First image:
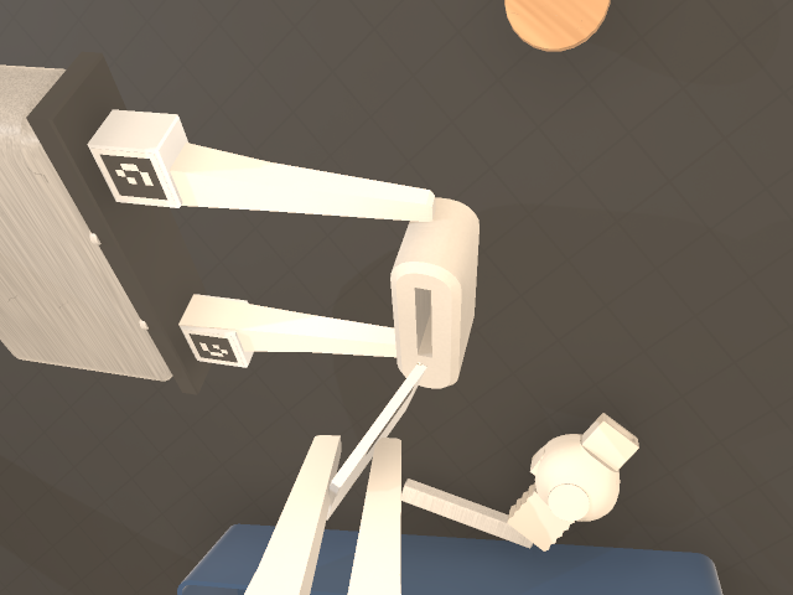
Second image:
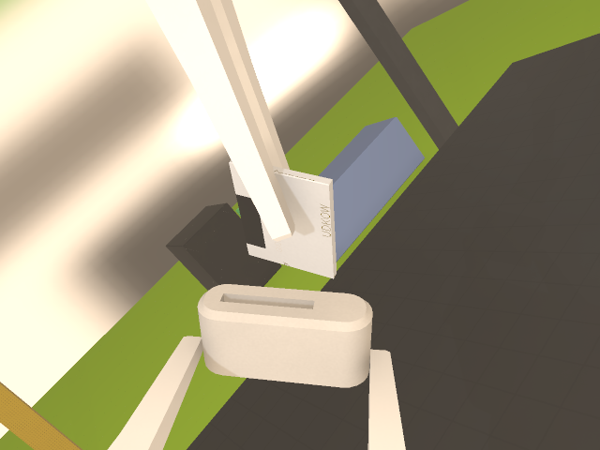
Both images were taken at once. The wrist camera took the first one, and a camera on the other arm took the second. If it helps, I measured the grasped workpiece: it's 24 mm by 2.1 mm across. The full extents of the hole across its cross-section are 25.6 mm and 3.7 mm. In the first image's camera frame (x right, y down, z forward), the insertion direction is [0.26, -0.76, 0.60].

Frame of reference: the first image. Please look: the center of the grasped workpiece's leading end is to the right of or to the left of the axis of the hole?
Right
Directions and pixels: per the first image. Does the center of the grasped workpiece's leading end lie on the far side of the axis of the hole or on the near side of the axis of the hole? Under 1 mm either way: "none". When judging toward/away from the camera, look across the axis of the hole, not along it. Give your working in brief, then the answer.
The first image: leading end at (412,387), hole at (423,324)
The second image: leading end at (291,264), hole at (267,301)
Let g be the gap along the axis, d the offset away from the first image's camera, and s the offset to the right in the first image
s ≈ 1.5 mm
In the first image it looks 14.2 mm out along the axis: 0.82 g + 0.58 d = 14.2
In the second image it looks 6.9 mm across the axis (right is positive): 0.91 d + 0.41 s = 6.9
Solving: g = 12.4 mm, d = 6.9 mm
Answer: Far side
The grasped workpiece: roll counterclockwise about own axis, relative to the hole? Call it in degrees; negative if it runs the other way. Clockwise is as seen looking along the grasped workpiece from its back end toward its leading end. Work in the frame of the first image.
-15
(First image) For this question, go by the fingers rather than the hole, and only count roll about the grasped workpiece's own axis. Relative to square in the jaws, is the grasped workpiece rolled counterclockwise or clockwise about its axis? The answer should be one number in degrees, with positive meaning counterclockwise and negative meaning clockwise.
-16
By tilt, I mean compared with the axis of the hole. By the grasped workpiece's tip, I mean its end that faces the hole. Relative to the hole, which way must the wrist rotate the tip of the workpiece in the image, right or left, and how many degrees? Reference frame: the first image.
Left, 17 degrees
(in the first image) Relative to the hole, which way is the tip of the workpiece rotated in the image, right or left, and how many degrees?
Right, 17 degrees
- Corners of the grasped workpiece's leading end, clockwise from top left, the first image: (419,361), (427,366), (405,410), (398,405)
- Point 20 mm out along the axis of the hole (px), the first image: (401,398)
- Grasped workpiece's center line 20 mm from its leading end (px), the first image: (362,456)
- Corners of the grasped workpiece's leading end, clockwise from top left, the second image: (252,249), (336,273), (333,279), (249,255)
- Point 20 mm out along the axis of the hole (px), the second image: (263,237)
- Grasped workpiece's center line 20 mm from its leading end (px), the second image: (284,209)
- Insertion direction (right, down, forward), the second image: [0.02, 0.87, 0.49]
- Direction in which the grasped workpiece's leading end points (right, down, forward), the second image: [0.08, 0.69, 0.72]
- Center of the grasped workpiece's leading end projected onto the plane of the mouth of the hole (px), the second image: (293,302)
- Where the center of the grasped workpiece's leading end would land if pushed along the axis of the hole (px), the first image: (425,342)
